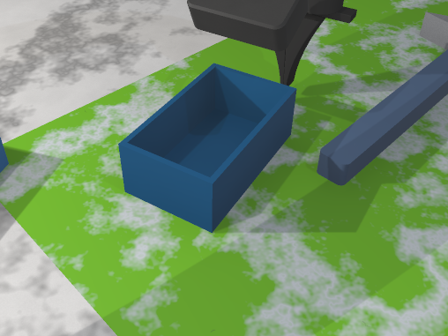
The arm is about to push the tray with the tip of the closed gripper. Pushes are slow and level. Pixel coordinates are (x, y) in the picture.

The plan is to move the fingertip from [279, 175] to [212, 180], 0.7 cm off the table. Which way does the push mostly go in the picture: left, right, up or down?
left

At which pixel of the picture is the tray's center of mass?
[212, 144]

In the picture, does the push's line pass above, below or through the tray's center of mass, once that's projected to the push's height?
Below it

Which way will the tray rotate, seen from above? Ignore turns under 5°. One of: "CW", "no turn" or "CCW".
CW
